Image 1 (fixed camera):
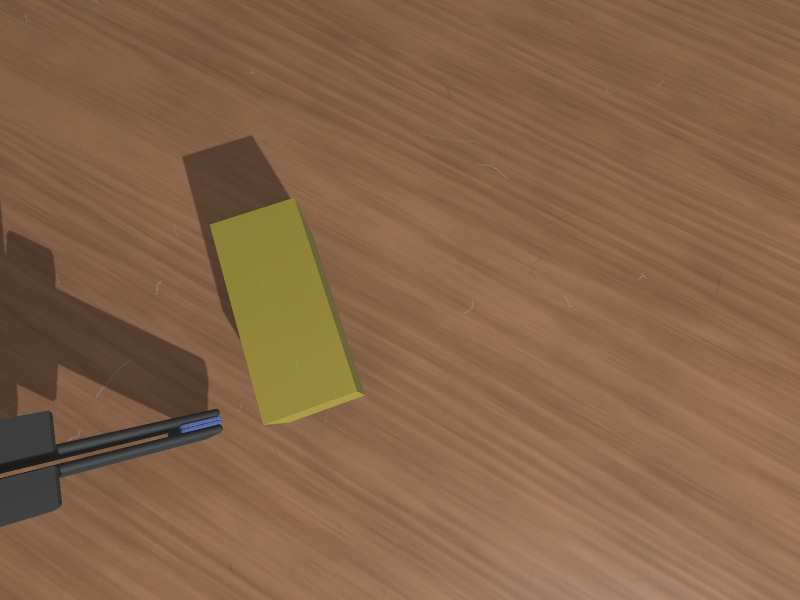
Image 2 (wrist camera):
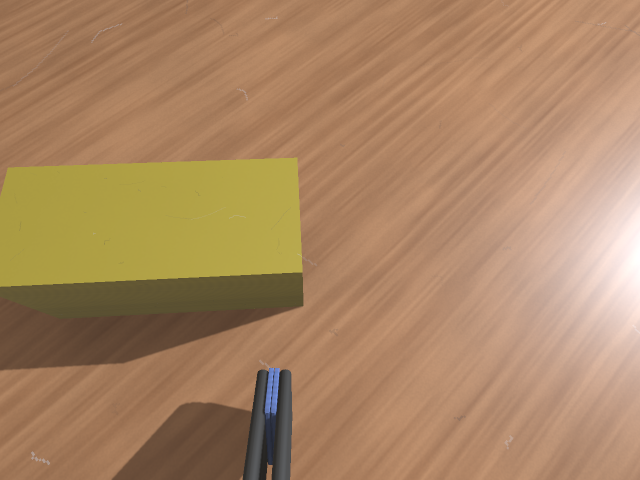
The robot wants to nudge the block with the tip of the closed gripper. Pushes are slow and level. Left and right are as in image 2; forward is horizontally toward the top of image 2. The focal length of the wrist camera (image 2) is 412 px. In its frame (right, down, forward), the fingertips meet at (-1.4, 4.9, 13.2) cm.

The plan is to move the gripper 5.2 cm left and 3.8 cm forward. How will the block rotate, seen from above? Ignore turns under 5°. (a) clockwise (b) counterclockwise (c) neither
a

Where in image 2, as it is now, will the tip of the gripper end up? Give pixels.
(132, 278)

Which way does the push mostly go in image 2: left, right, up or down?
left

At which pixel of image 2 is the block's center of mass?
(170, 243)
